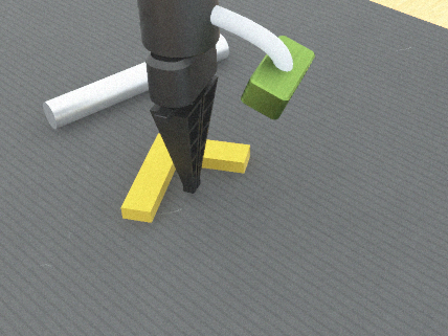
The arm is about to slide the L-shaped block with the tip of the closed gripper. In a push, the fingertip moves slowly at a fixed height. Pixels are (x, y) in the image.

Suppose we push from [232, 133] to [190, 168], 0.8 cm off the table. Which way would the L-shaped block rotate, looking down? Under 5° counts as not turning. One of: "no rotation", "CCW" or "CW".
CW
